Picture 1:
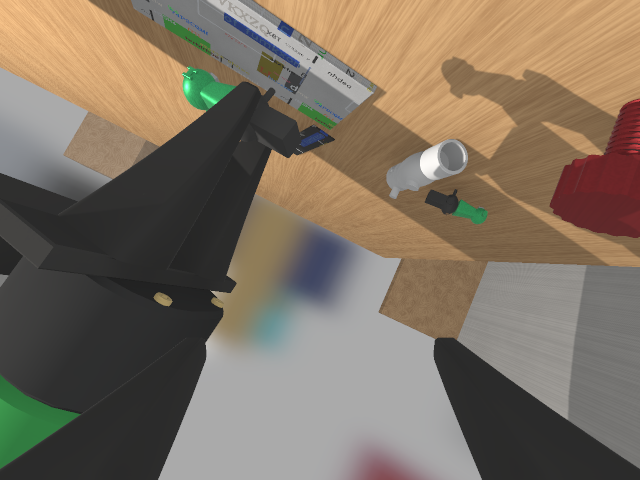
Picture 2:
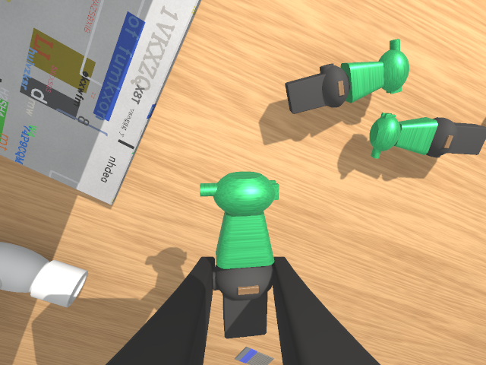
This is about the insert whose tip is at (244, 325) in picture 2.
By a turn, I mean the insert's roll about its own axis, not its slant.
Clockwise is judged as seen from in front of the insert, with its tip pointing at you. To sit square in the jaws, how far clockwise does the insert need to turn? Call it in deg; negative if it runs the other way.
-7

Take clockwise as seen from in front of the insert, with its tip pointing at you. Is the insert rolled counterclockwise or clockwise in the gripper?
clockwise

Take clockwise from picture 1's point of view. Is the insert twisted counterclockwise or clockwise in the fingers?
clockwise

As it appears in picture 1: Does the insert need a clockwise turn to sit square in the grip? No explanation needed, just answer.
no
